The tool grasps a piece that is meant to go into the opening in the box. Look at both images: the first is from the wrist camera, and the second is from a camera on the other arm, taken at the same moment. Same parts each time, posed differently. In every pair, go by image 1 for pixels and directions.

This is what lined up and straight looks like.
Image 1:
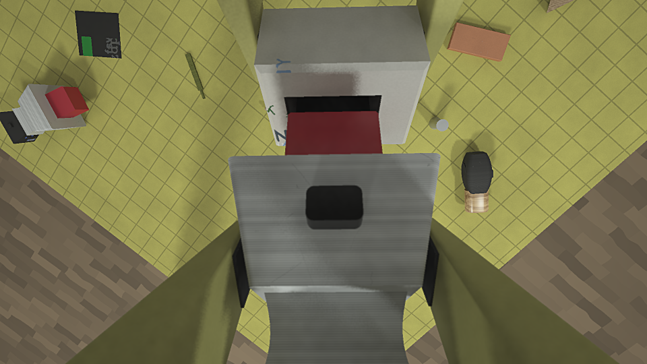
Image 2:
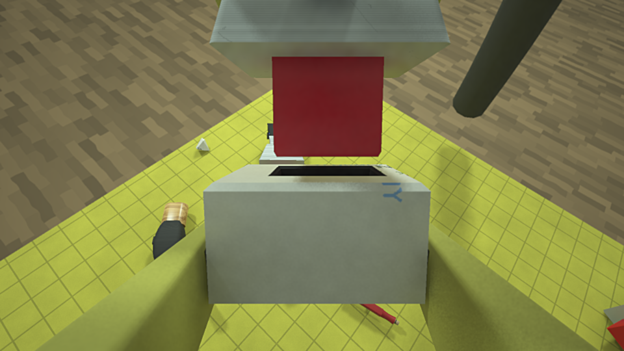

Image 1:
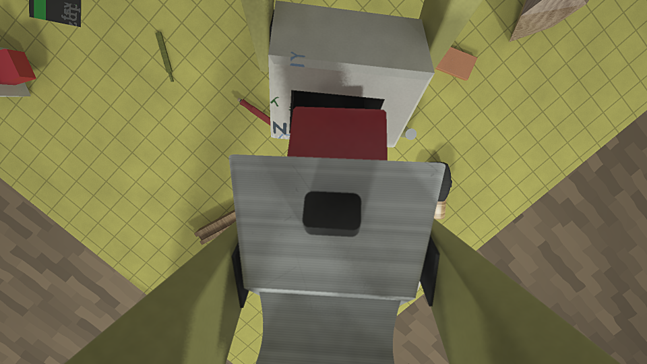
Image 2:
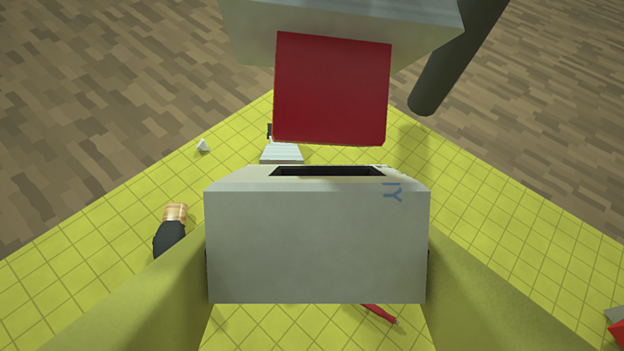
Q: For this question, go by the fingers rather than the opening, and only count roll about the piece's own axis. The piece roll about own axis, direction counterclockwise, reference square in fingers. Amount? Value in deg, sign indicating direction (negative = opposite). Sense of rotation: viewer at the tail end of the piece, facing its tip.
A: 0.1

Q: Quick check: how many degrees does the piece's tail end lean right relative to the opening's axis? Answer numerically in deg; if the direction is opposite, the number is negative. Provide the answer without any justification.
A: -3.8

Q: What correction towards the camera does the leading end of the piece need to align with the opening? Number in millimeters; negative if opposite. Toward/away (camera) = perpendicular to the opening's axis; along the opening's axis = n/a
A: -5

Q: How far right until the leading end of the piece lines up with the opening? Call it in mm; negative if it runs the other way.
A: -2

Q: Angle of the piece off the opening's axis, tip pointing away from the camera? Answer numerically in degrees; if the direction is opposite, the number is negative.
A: -3.9
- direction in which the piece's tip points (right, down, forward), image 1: [0.06, -0.90, 0.44]

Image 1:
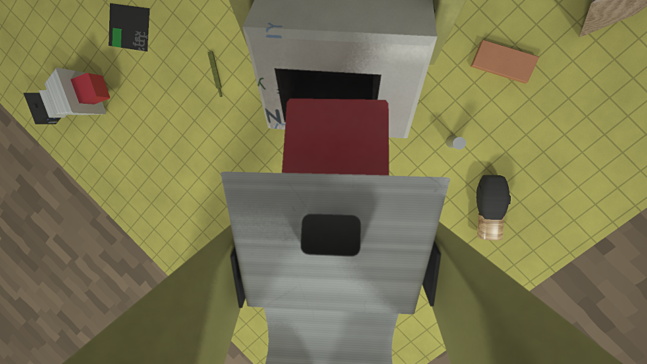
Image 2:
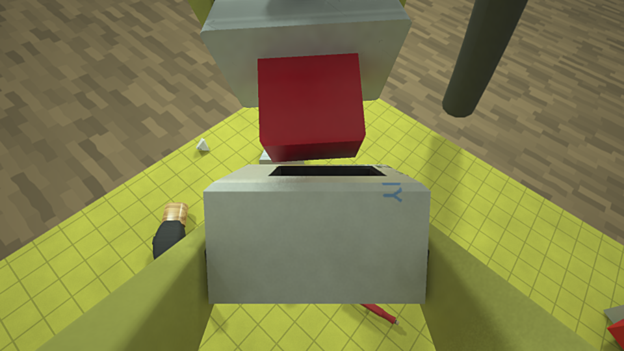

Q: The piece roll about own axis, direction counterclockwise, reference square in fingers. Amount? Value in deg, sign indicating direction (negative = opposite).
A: 1.4

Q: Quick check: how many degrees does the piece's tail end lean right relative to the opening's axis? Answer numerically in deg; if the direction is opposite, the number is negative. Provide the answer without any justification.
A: 5.5

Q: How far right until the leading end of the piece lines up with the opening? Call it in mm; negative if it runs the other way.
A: -4

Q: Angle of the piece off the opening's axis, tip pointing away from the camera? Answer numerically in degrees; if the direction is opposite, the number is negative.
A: -18.8
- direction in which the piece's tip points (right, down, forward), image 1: [0.04, -0.97, 0.24]

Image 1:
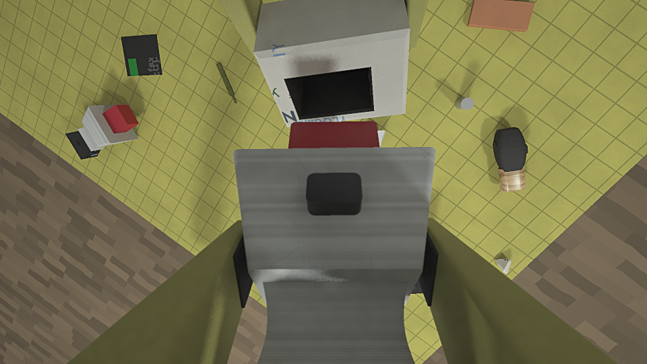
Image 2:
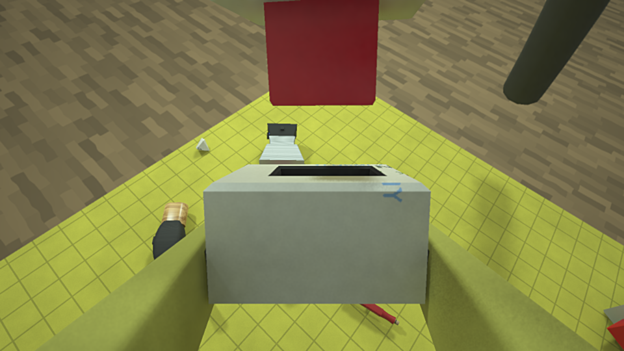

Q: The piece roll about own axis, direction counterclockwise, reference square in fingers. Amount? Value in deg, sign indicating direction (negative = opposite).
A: 0.0

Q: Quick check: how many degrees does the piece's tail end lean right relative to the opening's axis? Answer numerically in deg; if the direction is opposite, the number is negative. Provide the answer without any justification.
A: -0.3

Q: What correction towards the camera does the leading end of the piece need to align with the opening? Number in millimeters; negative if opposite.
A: 3

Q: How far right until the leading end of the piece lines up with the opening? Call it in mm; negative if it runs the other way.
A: -1

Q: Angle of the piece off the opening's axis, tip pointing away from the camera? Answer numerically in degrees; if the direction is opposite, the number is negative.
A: 8.9
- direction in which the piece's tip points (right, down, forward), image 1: [0.00, -0.78, 0.63]

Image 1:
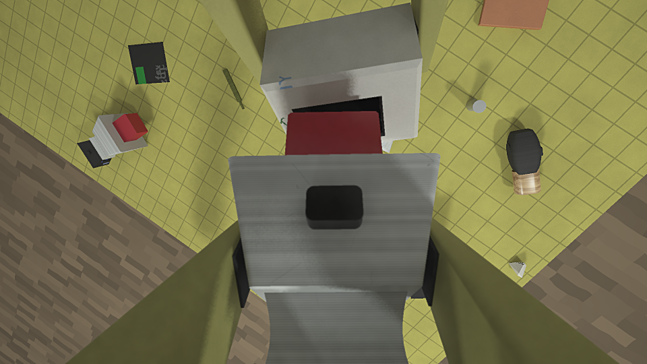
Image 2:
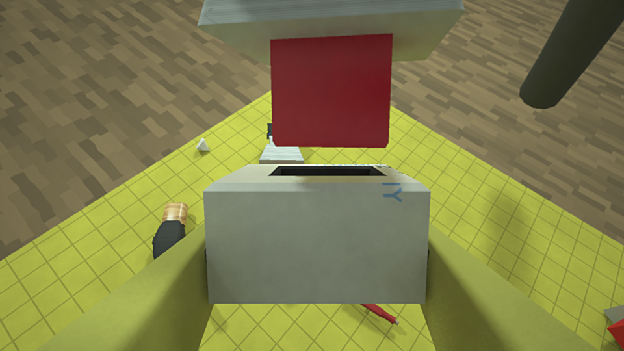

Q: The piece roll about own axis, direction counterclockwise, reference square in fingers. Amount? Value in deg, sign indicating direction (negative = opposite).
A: 0.0

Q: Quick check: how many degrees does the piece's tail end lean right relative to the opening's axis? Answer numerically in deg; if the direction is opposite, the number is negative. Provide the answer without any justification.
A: -0.2

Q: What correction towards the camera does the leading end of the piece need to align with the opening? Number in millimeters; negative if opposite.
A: -7

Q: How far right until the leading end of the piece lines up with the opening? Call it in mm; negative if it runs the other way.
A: 3

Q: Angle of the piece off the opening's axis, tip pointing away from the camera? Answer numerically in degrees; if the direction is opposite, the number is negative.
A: 1.1
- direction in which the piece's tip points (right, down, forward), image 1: [0.00, -0.87, 0.50]

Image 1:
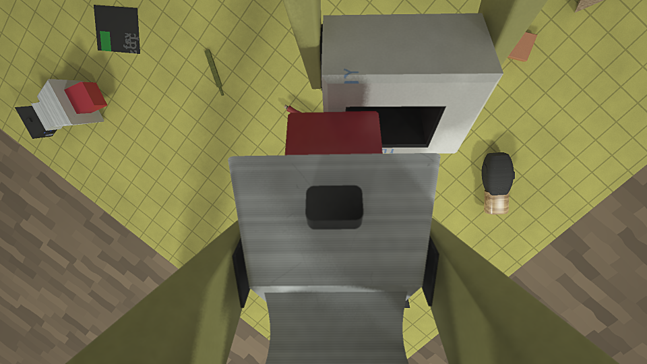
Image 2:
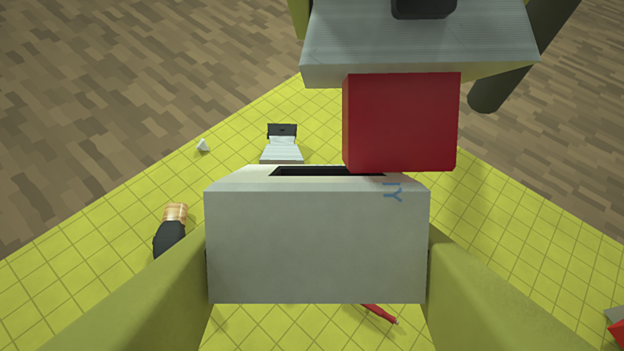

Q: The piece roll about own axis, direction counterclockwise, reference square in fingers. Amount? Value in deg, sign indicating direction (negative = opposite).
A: 0.0

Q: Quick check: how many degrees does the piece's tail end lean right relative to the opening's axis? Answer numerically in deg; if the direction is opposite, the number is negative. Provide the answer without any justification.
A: 1.0

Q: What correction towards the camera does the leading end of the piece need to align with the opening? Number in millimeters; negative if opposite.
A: -3

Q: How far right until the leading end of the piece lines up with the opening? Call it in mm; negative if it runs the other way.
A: 22

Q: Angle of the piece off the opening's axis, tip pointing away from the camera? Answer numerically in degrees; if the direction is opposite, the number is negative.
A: 0.9
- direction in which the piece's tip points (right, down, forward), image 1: [0.00, -0.87, 0.50]
